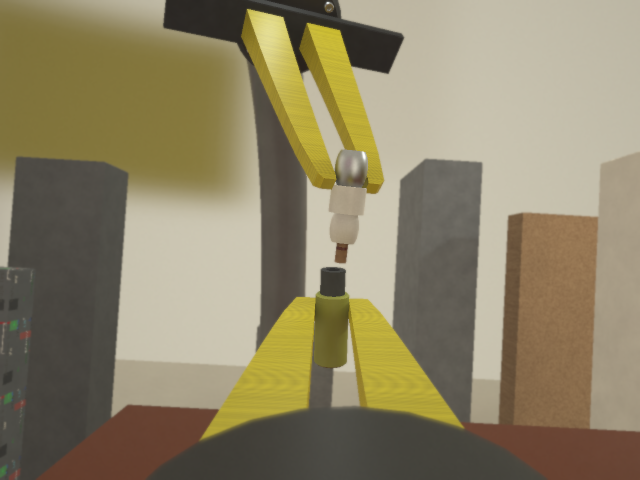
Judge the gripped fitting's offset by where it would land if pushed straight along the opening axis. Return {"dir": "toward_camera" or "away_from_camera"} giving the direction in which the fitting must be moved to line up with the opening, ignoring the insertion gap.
{"dir": "toward_camera"}

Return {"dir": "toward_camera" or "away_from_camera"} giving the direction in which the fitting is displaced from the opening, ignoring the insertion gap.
{"dir": "away_from_camera"}

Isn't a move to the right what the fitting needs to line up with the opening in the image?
No

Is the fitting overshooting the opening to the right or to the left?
right

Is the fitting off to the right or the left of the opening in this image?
The right

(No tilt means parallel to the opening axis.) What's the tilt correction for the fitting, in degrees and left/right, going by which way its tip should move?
5° right

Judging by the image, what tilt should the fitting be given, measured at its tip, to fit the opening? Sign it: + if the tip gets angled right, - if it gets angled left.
5°
